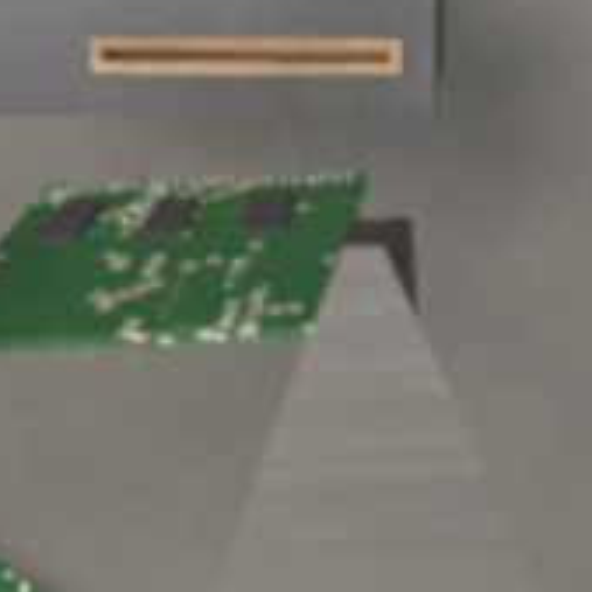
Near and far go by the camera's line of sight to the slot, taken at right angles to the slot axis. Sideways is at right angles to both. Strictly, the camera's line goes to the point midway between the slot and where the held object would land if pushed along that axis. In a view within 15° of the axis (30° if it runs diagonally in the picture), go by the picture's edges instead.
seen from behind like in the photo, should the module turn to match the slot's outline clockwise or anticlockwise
clockwise
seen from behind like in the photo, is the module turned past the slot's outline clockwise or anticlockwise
anticlockwise
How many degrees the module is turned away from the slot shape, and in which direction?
3° counterclockwise
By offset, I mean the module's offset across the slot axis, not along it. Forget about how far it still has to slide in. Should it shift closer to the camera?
Yes
